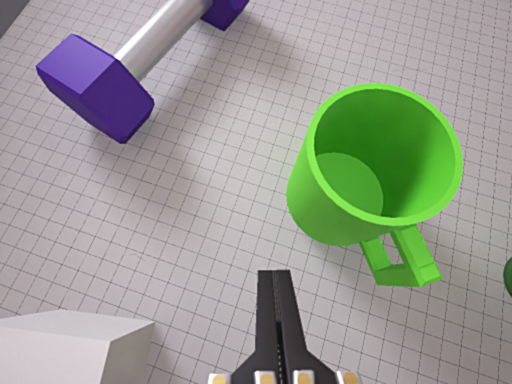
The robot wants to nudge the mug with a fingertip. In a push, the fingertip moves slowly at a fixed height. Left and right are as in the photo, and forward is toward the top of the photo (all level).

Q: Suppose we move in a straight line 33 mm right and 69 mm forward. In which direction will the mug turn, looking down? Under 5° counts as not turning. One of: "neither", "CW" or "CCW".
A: CW

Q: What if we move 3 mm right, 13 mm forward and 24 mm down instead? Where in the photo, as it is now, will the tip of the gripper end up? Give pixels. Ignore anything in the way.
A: (274, 258)

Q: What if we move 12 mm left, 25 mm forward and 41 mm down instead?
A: (248, 241)

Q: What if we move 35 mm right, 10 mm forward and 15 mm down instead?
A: (336, 262)

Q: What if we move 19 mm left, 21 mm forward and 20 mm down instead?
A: (235, 242)
